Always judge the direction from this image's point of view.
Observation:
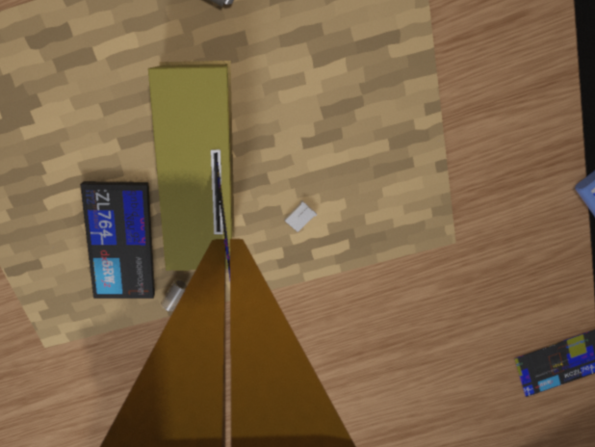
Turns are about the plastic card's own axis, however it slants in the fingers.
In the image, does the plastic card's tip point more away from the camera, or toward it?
away

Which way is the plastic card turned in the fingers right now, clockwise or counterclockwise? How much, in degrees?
counterclockwise, 5°

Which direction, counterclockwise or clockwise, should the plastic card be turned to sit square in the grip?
clockwise
